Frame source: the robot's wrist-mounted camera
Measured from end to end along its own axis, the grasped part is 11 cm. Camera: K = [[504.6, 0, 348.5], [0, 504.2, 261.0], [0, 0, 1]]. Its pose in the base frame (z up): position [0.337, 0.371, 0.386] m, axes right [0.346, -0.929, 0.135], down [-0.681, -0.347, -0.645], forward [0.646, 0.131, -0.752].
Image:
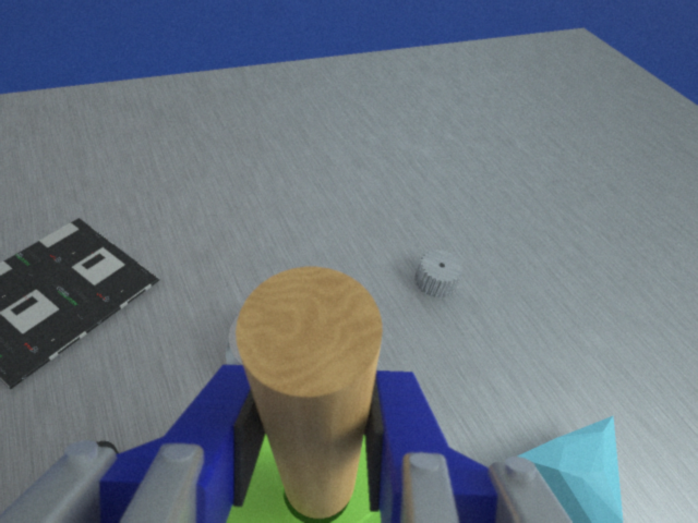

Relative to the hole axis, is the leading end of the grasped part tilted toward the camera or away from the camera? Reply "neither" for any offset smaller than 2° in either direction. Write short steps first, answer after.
If it were straight, the grasped part would be seen about 18° from end-on
It's seen about 12° from end-on
Its rear end leans 18 - 12 = 6° toward the camera, so its leading end points away from the camera
=> Away

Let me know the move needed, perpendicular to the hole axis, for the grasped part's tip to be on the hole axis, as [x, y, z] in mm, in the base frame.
[0.0, 0.0, 0.0]

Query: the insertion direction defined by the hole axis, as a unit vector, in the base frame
[0.00, 0.00, -1.00]

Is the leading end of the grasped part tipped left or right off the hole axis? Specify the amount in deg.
Right, 4°

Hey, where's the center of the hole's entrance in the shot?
[317, 487]

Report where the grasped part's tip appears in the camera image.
[319, 479]

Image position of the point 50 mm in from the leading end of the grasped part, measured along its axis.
[316, 435]

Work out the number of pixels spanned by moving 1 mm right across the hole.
2.8

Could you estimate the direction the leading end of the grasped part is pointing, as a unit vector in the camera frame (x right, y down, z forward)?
[-0.03, 0.58, 0.81]

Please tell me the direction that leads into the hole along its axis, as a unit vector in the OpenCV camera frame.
[-0.13, 0.65, 0.75]

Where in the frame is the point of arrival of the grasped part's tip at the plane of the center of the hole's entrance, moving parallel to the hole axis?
[317, 487]

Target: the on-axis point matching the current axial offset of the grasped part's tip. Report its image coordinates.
[319, 479]

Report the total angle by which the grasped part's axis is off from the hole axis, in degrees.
8°
